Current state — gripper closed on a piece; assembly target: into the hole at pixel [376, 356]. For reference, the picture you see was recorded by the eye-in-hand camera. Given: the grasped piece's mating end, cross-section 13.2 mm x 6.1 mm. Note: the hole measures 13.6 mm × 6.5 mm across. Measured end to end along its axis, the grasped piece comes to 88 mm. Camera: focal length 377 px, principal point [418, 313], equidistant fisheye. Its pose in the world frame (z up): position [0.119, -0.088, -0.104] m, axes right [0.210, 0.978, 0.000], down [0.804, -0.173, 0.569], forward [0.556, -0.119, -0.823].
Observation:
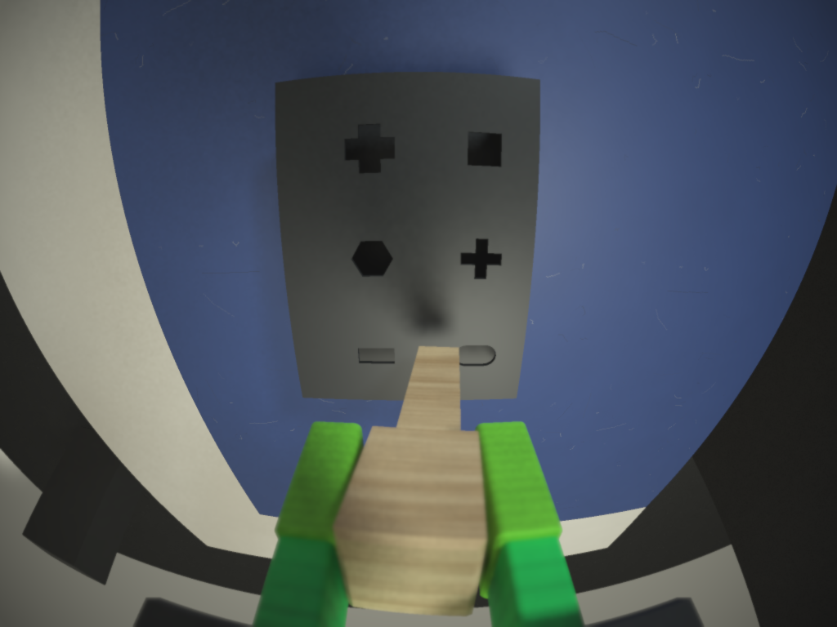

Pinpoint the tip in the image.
[438, 355]

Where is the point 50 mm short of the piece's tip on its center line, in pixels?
[428, 437]

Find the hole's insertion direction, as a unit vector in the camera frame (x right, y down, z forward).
[0.00, -0.37, 0.93]

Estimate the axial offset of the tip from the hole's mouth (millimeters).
12.0 mm

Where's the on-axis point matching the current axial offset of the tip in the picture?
[372, 372]

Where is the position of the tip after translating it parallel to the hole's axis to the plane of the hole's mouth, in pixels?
[437, 339]

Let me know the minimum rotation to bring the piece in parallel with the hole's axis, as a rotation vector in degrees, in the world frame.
[-3, 9, -1]

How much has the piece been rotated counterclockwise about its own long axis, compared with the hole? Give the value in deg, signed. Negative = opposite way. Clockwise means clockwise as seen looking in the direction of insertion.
0.0

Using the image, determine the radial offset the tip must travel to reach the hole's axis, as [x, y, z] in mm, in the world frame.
[1.7, -23.3, 1.5]

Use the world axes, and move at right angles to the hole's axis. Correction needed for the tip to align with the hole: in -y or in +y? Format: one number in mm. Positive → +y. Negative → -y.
-23.3

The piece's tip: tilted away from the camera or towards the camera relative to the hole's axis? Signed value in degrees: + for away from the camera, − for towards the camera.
7.3

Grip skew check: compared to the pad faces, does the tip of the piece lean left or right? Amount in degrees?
right, 5.3°

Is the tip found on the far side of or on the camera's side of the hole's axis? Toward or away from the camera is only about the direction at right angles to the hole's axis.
camera's side
